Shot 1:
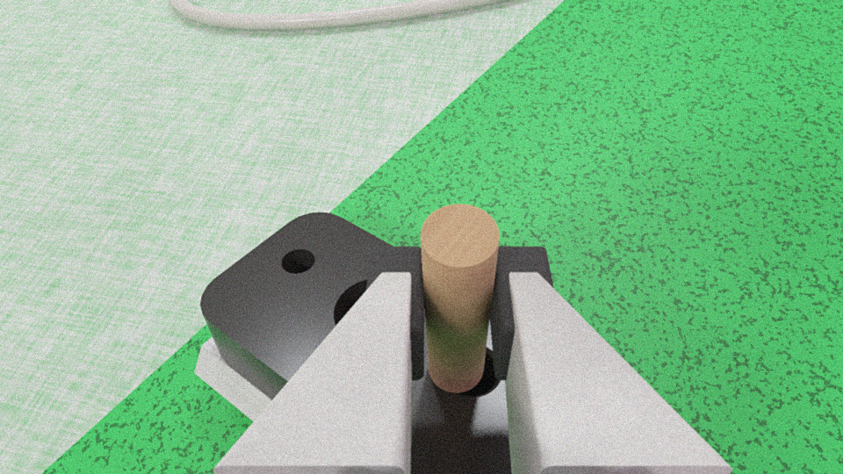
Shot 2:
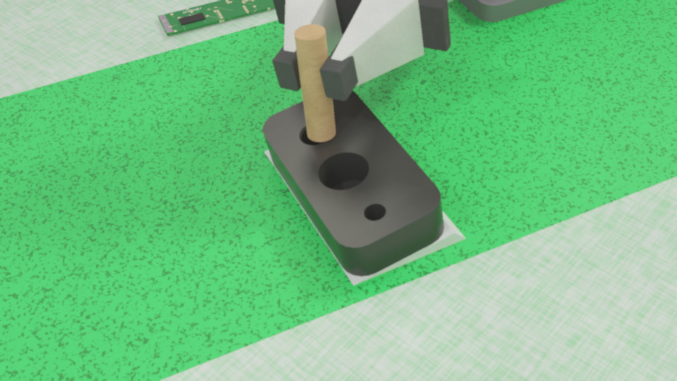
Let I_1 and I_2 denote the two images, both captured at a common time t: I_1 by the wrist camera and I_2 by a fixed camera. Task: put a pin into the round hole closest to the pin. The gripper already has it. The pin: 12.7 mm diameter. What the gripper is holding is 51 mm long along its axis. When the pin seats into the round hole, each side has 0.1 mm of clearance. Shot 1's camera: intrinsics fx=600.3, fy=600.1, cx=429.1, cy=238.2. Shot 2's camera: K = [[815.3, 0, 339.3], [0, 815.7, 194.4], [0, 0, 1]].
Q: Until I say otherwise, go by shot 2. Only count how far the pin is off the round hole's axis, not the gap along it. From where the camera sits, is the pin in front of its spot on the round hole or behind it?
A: in front
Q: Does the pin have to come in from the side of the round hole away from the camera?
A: No
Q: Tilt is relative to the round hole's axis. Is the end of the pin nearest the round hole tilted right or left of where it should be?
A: left
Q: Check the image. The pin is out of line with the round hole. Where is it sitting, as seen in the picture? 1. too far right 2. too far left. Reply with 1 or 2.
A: 1
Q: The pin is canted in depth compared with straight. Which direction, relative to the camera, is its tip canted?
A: Toward the camera
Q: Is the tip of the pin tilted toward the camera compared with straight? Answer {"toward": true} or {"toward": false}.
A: {"toward": true}
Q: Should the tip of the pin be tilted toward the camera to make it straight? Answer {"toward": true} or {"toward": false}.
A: {"toward": false}
